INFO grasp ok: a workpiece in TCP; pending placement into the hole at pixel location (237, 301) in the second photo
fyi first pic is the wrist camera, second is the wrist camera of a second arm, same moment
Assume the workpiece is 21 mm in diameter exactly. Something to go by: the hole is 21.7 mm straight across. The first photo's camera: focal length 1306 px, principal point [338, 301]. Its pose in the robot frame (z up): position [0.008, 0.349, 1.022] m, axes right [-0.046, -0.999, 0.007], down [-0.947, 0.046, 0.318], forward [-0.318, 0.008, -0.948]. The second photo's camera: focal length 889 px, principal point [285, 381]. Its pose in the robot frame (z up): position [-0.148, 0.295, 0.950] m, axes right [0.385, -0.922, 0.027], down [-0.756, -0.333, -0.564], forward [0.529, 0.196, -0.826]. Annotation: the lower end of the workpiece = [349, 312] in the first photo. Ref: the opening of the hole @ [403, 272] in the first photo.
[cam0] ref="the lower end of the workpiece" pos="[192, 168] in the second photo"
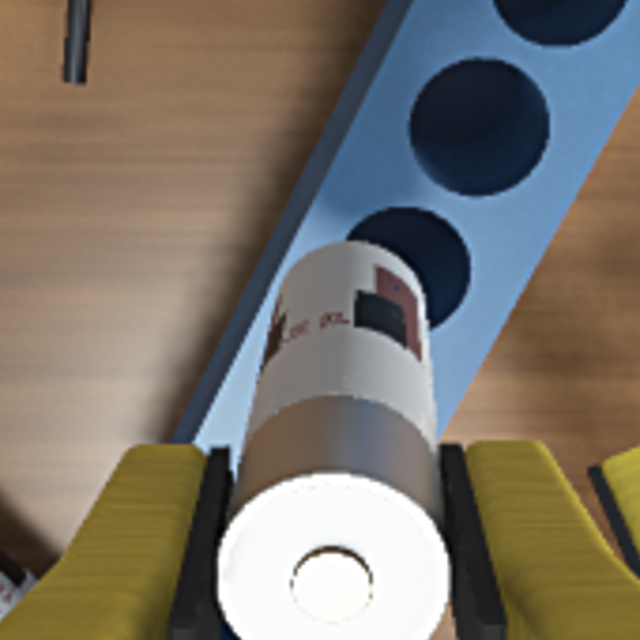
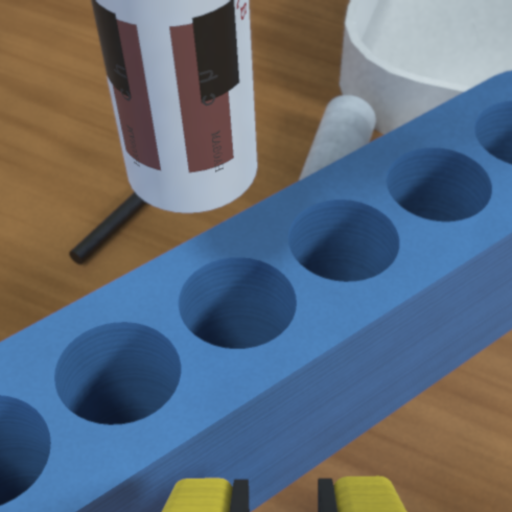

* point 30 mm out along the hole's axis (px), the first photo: [415, 337]
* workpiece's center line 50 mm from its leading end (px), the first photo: [339, 477]
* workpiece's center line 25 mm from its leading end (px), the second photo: [174, 31]
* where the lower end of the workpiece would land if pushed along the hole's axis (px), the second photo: [200, 276]
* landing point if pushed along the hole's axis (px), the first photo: [347, 257]
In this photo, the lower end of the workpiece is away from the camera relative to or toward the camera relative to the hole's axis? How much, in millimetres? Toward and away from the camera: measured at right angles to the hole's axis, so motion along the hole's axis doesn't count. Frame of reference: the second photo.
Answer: away, 6.6 mm
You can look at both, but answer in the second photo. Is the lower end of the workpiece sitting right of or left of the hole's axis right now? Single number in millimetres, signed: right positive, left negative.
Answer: -6.5
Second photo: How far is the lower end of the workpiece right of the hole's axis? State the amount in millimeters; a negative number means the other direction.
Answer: -6.5
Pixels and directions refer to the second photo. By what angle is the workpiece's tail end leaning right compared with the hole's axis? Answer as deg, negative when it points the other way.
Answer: -2
